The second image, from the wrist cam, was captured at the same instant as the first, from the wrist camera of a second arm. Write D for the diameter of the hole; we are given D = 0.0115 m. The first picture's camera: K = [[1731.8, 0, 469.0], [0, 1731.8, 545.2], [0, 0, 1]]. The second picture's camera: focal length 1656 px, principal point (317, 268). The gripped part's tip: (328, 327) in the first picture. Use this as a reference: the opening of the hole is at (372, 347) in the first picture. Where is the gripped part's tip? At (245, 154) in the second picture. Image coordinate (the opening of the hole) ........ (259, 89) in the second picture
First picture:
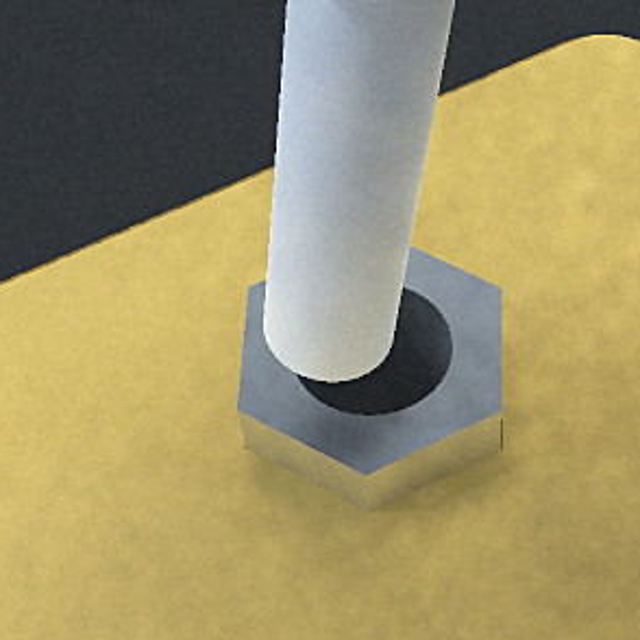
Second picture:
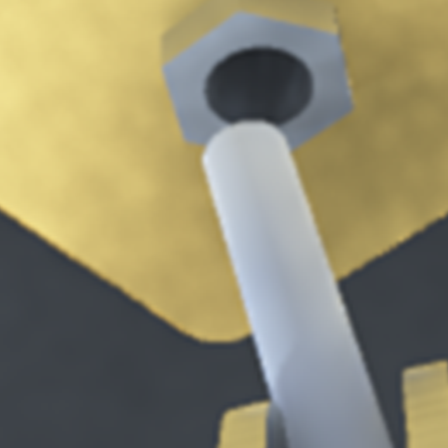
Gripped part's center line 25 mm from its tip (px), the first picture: (363, 56)
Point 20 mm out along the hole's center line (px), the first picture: (353, 156)
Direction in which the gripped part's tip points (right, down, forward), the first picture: [-0.15, 0.49, 0.86]
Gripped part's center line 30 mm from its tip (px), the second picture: (314, 368)
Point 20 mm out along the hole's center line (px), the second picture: (272, 227)
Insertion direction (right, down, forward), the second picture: [-0.09, -0.74, 0.67]
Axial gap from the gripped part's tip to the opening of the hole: 6.3 mm
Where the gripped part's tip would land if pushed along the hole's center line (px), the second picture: (241, 113)
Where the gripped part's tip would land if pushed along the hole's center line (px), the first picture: (336, 381)
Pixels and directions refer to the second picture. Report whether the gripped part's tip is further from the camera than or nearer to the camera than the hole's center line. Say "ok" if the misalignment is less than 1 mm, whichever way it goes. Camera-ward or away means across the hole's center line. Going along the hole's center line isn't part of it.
Further
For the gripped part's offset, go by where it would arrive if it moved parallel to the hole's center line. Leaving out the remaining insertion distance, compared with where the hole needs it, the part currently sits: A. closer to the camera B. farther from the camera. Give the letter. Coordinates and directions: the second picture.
B
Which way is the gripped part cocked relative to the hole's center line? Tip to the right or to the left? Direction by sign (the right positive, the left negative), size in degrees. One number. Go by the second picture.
-9
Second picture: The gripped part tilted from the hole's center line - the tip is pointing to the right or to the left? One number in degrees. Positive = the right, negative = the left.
-9
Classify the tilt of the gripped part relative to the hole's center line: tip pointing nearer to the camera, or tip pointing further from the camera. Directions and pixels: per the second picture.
Further
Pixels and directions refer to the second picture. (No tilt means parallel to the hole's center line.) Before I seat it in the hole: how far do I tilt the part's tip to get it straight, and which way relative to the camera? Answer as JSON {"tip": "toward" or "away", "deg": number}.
{"tip": "toward", "deg": 2}
